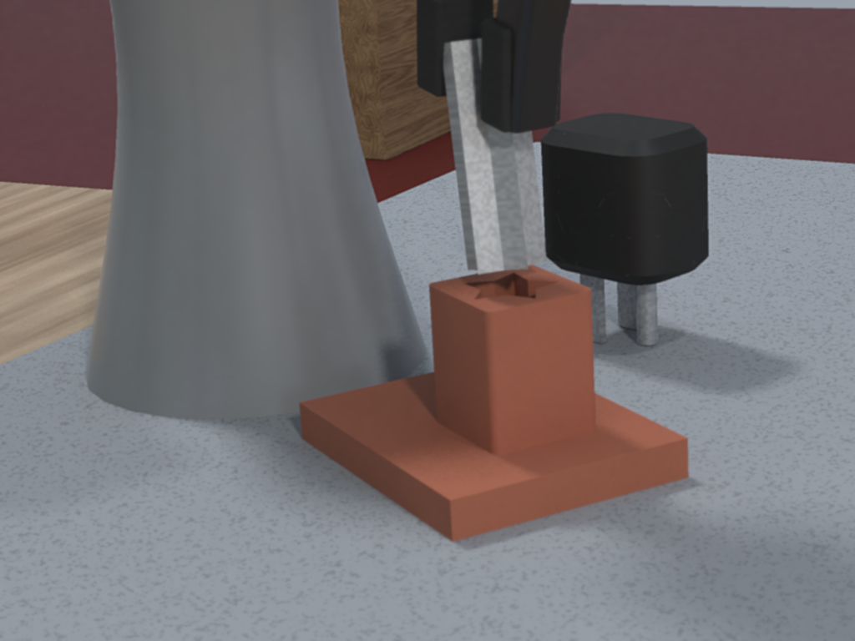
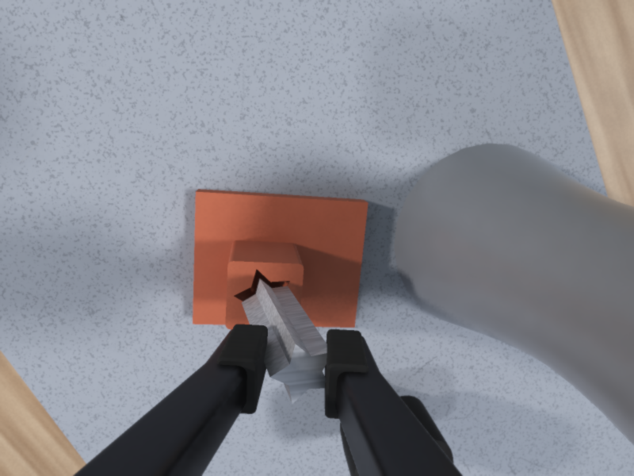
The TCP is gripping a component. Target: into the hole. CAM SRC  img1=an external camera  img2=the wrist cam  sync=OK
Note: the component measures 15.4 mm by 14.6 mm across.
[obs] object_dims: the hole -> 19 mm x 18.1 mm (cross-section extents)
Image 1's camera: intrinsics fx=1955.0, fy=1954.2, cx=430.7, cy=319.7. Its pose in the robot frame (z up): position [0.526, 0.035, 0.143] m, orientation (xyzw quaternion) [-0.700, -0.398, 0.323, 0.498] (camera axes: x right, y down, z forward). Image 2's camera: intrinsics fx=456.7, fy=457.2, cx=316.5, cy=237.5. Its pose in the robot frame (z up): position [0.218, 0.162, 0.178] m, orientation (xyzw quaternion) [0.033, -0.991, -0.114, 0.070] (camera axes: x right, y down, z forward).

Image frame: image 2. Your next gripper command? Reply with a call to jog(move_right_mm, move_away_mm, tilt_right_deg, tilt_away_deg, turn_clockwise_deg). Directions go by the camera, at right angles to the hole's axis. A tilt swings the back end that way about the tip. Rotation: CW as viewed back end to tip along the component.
jog(-0.7, 0.0, -10, -2, 2)
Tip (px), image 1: [505, 267]
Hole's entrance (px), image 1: [509, 286]
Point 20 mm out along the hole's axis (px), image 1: [504, 185]
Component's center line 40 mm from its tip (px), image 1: [481, 59]
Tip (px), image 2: [266, 300]
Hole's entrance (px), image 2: [264, 296]
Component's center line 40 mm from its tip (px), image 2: [299, 364]
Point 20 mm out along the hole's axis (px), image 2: [265, 321]
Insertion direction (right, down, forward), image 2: [-0.13, -0.23, 0.96]
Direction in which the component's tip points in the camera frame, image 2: [-0.30, -0.25, 0.92]
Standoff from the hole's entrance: 4 mm
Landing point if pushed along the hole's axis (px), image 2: [266, 296]
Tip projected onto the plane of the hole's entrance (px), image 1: [506, 286]

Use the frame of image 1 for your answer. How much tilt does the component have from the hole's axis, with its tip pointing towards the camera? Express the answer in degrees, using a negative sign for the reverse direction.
9

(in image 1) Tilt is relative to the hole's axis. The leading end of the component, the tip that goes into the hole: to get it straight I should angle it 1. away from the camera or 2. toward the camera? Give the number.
1
